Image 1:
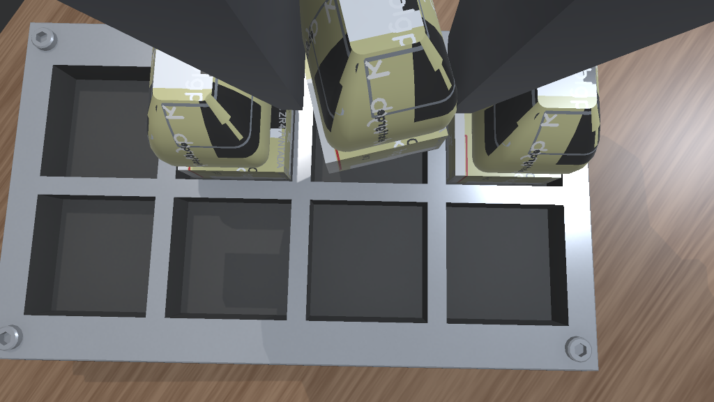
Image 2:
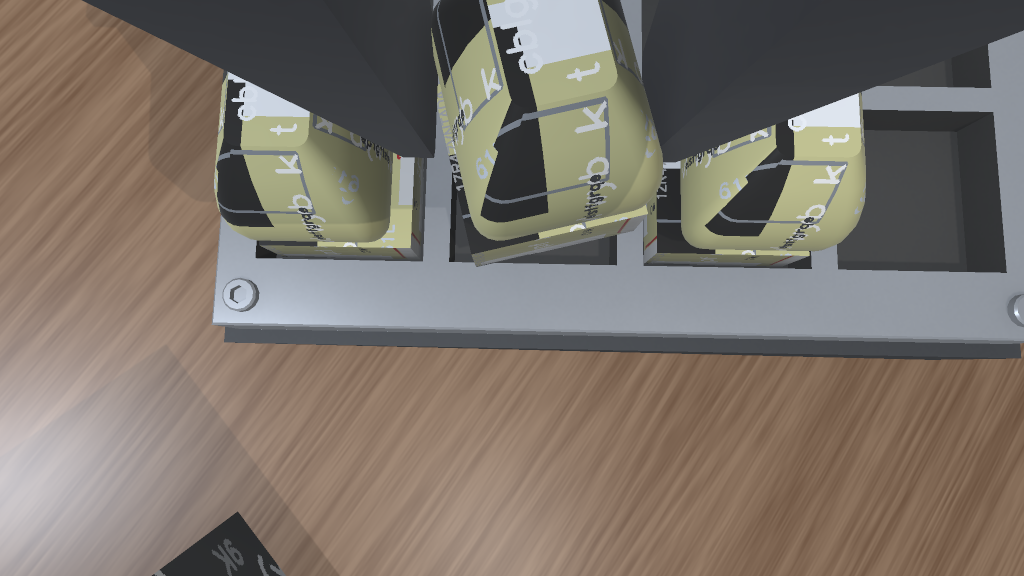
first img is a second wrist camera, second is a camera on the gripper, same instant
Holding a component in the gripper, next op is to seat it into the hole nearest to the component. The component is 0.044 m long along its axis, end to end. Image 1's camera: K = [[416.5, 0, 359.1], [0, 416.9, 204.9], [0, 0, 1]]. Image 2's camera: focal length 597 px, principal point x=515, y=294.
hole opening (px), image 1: x=370, y=126
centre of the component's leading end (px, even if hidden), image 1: x=370, y=110
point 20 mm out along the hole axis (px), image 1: x=372, y=98
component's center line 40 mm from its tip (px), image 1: x=378, y=20
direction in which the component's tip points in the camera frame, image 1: [0.00, 0.12, 0.99]
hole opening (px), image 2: x=534, y=182
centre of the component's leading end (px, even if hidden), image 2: x=536, y=175
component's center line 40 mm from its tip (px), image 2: x=548, y=56
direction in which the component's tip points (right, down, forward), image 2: [0.00, 0.12, 0.99]
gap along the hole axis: 8.3 mm
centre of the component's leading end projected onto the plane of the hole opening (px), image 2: x=534, y=189
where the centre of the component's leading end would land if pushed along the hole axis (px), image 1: x=370, y=121

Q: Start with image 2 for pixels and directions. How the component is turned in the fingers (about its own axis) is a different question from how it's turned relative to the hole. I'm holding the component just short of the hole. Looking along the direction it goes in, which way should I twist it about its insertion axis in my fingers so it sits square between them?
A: Clockwise

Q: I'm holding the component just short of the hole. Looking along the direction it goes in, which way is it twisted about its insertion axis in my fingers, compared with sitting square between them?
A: Counterclockwise

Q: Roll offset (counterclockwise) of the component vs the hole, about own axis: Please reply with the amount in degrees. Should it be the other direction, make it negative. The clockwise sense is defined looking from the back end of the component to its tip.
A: 14.3

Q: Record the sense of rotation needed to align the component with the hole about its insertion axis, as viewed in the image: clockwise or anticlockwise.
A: clockwise

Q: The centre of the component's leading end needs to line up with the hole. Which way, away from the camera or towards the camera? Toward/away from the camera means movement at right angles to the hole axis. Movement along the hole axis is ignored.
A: away

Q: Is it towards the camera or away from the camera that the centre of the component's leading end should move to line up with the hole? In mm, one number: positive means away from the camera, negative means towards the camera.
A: 1.4

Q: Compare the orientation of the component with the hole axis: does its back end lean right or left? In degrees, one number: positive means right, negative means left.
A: 0.1
